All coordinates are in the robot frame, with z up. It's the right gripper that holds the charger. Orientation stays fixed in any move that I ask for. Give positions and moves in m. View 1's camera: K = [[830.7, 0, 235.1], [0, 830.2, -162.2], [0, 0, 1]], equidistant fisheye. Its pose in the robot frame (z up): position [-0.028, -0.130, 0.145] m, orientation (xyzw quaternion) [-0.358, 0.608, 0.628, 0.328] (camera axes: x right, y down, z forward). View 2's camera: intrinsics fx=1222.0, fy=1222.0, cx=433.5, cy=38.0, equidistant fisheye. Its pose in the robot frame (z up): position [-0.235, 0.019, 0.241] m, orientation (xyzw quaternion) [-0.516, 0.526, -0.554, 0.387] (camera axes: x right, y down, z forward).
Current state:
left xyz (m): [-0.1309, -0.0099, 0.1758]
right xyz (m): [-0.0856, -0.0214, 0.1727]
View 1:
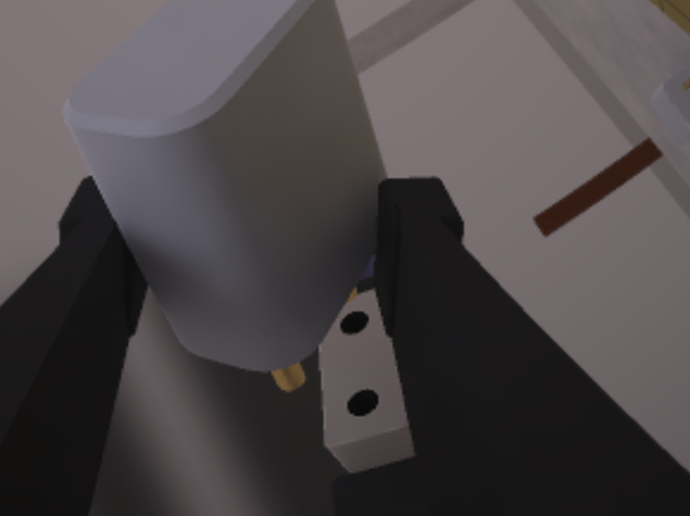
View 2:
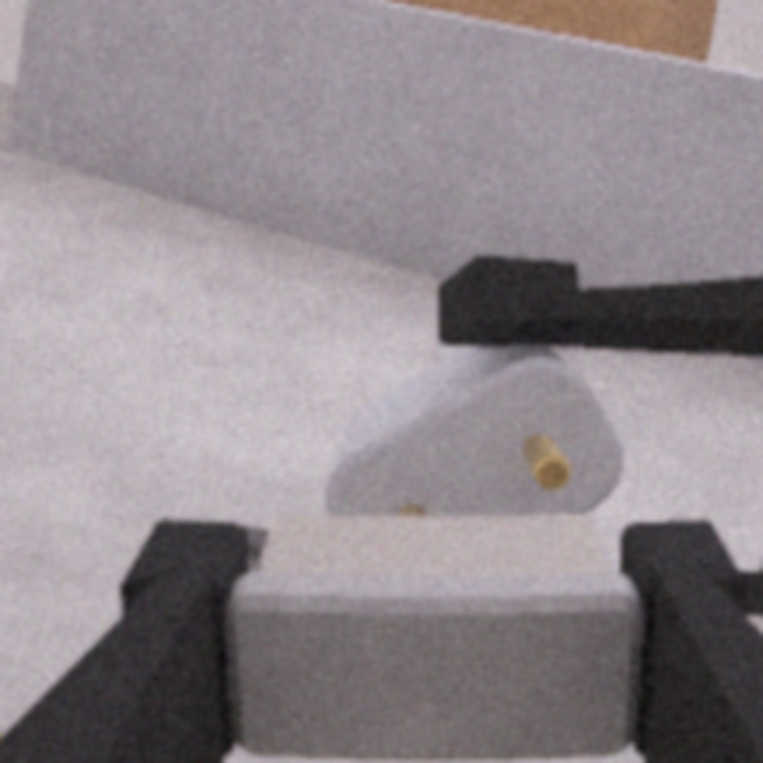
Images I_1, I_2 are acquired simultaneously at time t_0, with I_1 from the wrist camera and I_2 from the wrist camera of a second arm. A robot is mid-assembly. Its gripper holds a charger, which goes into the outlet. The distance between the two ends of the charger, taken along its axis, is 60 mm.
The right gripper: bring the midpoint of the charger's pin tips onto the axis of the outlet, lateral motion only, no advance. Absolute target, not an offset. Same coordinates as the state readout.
[-0.0847, -0.0159, 0.1709]
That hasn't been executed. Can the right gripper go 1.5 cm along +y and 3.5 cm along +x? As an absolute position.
[-0.0506, -0.0064, 0.1727]
